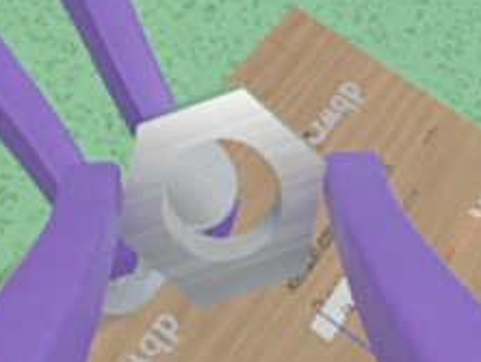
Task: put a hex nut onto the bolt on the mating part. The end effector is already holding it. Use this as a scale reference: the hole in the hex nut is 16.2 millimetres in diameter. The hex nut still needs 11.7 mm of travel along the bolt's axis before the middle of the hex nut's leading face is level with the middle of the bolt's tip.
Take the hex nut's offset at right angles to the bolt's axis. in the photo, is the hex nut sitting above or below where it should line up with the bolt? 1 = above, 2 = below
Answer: 2

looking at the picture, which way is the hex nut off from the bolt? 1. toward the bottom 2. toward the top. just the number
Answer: 1

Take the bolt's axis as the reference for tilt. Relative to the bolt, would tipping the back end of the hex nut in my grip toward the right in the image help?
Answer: Yes

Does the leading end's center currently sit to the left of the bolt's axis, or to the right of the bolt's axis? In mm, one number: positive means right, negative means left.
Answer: +0.1

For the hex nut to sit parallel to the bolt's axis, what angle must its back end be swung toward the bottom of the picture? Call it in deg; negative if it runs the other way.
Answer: -27

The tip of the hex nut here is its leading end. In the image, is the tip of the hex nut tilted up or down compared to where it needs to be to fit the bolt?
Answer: up

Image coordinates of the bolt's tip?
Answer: (193, 179)

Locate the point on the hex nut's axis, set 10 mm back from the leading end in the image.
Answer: (221, 194)

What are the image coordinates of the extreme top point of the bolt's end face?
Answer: (193, 134)

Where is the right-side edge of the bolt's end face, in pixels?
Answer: (236, 183)

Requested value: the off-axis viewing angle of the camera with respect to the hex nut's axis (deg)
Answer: 10

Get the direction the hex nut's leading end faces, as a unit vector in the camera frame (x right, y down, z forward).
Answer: [0.02, 0.06, 1.00]

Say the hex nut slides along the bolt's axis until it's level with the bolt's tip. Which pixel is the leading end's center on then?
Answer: (194, 203)
